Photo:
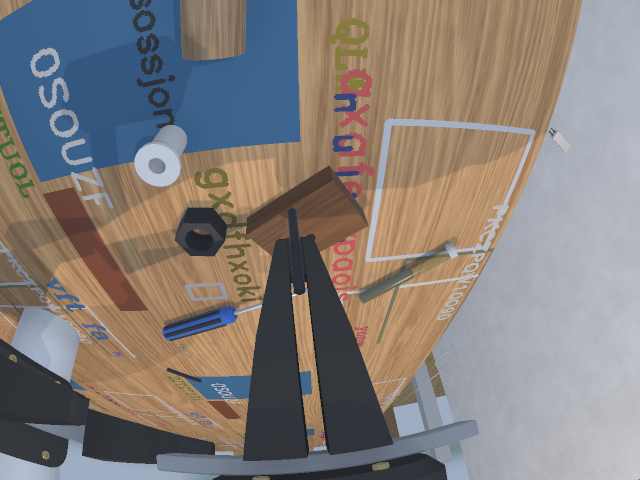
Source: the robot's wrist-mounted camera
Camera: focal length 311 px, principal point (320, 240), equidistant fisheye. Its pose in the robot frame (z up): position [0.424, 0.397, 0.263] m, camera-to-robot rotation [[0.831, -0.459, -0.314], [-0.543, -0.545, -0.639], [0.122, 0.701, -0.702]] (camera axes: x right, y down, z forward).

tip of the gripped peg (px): (292, 211)
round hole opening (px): (310, 237)
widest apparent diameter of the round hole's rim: 11 px
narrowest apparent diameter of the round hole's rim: 8 px
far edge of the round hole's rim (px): (310, 241)
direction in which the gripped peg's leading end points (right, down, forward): [-0.12, -0.70, 0.70]
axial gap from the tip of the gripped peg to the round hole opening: 2.7 mm
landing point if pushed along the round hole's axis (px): (291, 208)
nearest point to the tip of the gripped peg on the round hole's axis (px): (310, 241)
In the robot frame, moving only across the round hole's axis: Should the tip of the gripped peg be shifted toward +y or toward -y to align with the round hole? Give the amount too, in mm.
23.4 mm -y
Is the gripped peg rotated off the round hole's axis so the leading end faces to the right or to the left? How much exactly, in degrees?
0 deg
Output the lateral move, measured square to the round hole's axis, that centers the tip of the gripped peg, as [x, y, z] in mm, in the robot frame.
[-4.6, -23.4, 0.0]
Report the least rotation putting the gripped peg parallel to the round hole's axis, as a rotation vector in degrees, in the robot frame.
[0, 0, 0]
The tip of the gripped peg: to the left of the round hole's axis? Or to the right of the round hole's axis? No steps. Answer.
left
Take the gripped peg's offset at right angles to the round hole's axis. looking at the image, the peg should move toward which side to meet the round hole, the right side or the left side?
the right side
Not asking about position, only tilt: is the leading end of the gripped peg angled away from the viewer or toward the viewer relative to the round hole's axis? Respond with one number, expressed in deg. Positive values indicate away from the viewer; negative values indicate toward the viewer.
0
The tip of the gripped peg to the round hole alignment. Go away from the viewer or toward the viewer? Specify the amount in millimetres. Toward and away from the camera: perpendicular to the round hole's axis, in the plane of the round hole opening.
22.5 mm away
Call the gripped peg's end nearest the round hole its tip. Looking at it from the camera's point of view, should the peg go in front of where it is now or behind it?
behind
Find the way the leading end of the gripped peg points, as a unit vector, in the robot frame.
[0.00, 0.00, -1.00]
